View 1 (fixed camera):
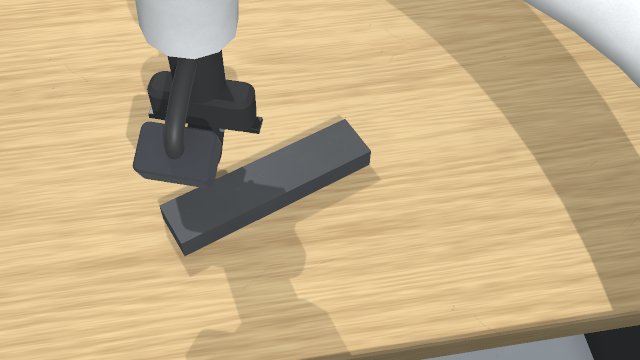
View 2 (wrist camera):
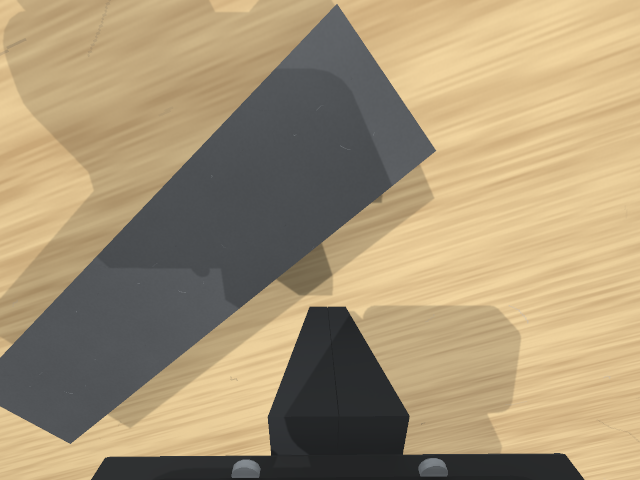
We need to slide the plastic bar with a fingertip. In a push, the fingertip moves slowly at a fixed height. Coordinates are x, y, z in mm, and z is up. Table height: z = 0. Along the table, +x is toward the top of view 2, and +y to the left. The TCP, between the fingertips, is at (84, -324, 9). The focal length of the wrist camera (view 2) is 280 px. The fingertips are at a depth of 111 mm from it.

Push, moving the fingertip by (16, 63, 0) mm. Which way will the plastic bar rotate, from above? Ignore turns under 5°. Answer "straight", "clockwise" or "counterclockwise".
straight

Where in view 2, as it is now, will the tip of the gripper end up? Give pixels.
(158, 280)

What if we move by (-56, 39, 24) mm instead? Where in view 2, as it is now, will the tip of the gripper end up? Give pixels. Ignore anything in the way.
(228, 471)
